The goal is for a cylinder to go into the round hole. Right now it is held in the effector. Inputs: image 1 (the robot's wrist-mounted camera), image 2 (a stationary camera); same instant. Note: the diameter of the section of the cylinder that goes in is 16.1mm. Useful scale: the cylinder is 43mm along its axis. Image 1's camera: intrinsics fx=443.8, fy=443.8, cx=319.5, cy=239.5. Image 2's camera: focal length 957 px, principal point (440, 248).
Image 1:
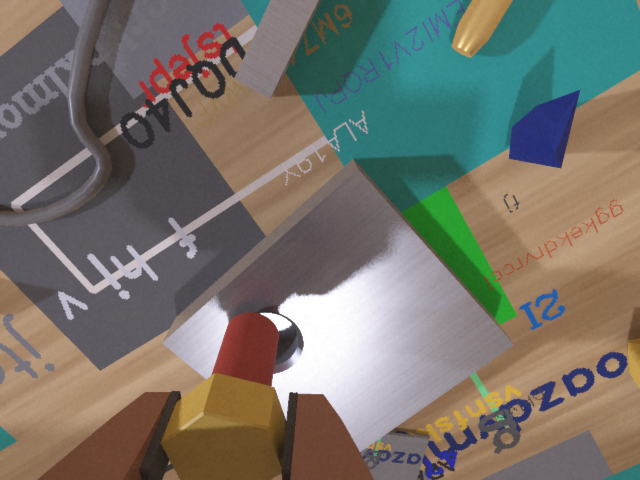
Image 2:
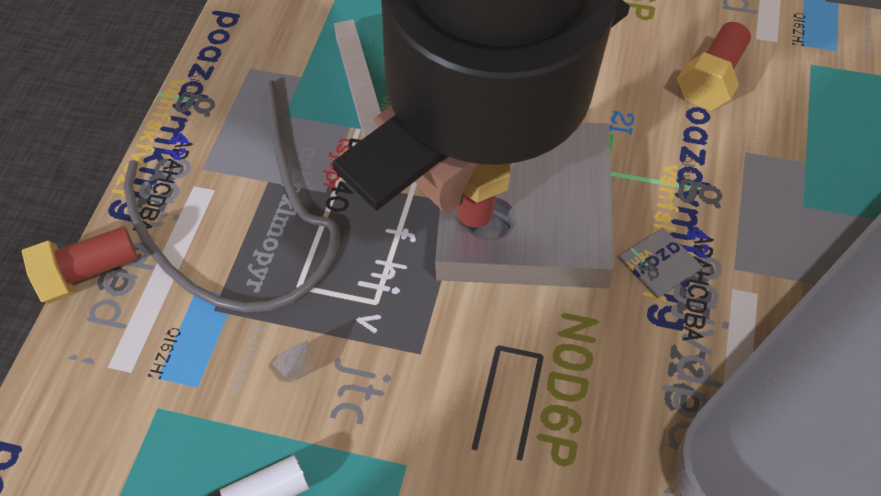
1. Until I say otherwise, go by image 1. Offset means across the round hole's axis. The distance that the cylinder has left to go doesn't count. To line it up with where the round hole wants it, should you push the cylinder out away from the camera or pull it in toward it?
Push out
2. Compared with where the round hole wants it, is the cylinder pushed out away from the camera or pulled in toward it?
Pulled in
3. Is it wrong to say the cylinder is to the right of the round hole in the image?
Yes
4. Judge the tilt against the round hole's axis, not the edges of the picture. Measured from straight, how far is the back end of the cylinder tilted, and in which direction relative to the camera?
6°, away from the camera
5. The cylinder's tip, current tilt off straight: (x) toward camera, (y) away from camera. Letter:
x
